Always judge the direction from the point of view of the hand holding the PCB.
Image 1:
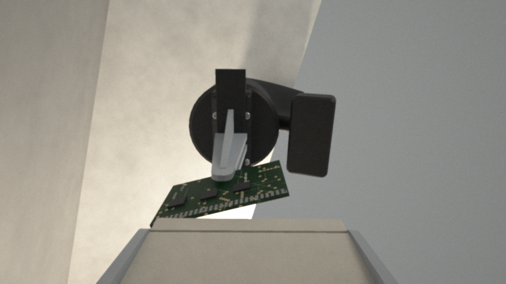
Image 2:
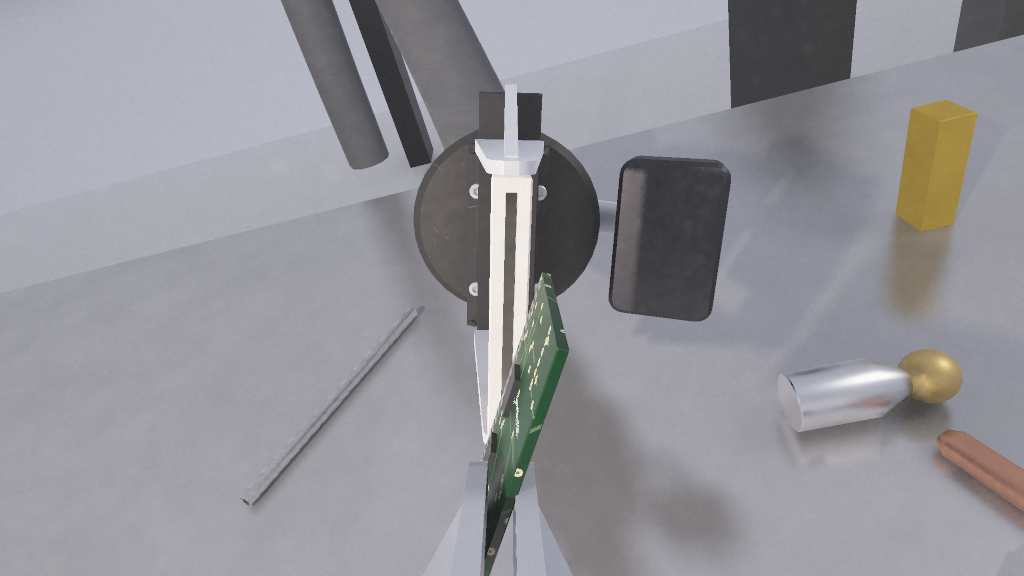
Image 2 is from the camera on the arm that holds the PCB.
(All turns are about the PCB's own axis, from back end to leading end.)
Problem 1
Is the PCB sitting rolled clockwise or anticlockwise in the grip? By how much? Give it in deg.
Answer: Clockwise, 15°
